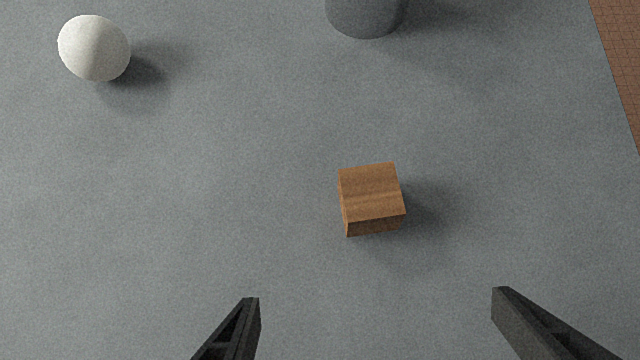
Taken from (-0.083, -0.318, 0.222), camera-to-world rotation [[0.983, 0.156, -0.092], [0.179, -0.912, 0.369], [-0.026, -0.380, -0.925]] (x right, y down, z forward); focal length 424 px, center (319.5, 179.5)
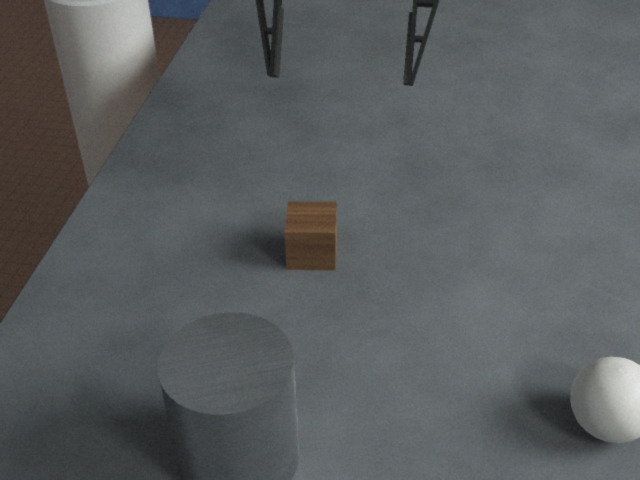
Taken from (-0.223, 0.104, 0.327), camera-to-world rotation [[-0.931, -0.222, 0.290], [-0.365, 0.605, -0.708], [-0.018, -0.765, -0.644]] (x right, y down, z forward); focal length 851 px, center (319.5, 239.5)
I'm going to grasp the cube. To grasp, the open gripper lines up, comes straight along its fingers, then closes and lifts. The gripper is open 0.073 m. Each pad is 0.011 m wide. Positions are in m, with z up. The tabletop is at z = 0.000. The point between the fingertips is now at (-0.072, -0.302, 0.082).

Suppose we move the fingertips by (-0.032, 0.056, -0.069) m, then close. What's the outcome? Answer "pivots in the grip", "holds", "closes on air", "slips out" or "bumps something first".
bumps something first

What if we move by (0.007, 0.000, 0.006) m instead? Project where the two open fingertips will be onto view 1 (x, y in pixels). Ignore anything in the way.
(279, 316) and (520, 305)

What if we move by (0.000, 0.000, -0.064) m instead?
(282, 325) and (442, 318)
